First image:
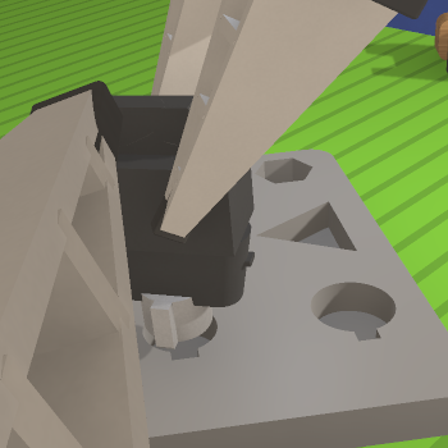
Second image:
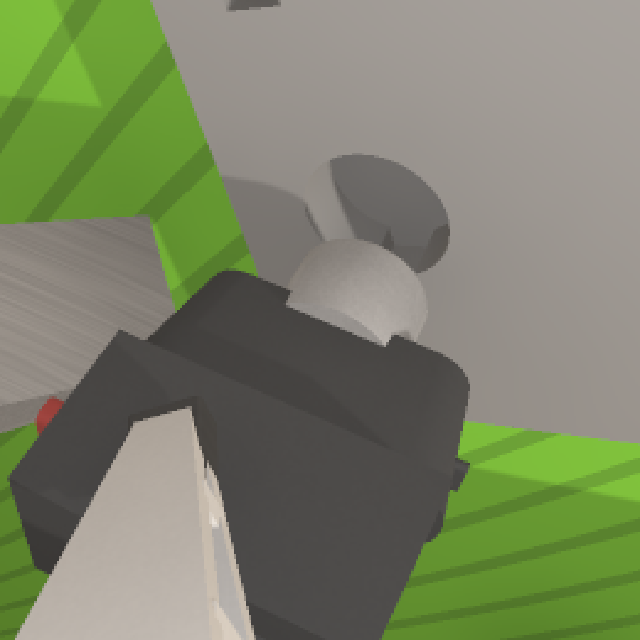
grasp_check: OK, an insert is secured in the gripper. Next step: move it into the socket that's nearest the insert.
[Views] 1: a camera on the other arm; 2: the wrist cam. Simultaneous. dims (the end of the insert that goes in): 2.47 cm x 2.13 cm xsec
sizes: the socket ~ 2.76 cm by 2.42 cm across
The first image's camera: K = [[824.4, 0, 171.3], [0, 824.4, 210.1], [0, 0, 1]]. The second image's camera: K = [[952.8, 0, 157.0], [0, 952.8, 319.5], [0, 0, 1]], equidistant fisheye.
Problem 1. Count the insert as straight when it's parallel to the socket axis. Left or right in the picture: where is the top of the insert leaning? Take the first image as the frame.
Left
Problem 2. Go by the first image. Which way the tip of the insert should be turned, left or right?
It should be turned to the left.
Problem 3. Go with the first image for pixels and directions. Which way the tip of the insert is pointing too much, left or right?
It points too much to the right.
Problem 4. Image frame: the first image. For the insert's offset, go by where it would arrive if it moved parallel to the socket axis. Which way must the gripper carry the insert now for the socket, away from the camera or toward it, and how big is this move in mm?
Away from the camera, 7.5 mm.
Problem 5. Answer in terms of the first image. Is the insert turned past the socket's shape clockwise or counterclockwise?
clockwise
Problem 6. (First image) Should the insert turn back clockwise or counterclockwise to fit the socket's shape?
counterclockwise
